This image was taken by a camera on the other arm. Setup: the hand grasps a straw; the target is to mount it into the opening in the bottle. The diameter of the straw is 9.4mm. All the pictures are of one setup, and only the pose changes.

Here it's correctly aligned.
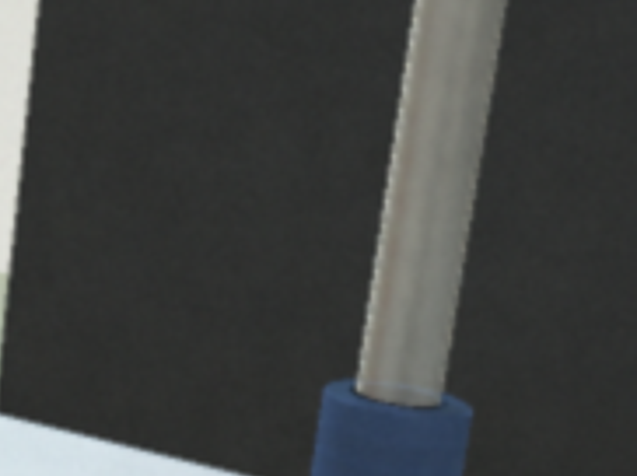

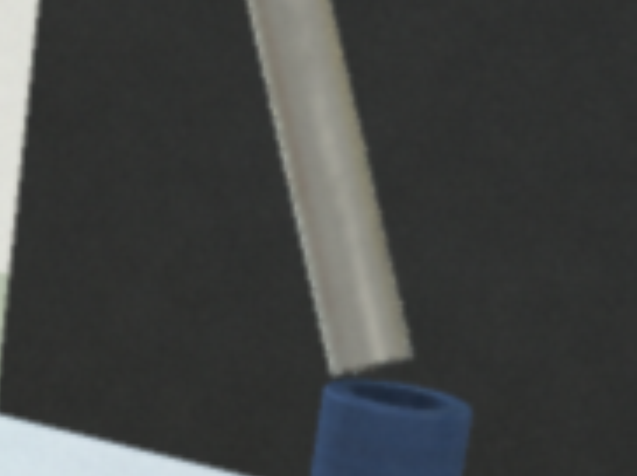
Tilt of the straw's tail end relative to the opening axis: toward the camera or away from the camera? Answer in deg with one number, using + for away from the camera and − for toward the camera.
14
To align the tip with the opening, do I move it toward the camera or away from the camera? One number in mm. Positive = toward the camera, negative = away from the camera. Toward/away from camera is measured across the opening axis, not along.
2

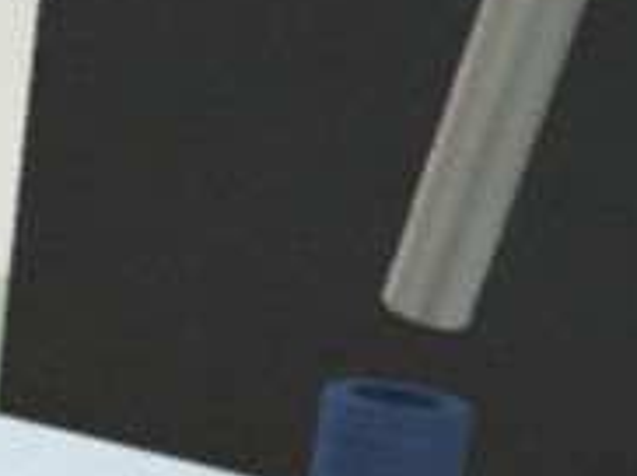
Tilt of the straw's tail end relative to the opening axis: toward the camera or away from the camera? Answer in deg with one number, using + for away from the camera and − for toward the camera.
-12
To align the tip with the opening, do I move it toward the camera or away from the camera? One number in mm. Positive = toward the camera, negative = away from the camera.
-5

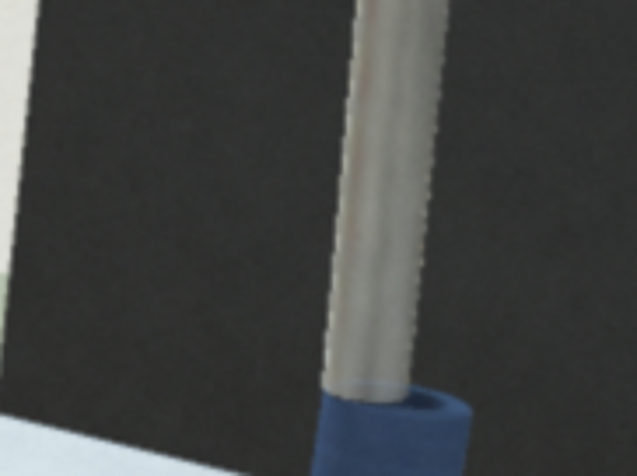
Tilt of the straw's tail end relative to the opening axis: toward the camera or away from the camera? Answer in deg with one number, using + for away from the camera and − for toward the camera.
-4
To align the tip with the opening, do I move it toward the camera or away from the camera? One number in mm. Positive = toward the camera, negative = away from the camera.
-2

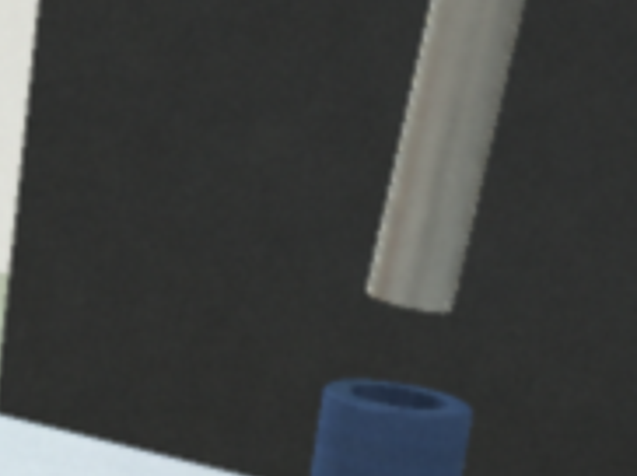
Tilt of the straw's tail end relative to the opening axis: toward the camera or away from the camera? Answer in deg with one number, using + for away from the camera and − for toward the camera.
-1
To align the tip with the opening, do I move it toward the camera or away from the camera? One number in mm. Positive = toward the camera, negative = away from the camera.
-2
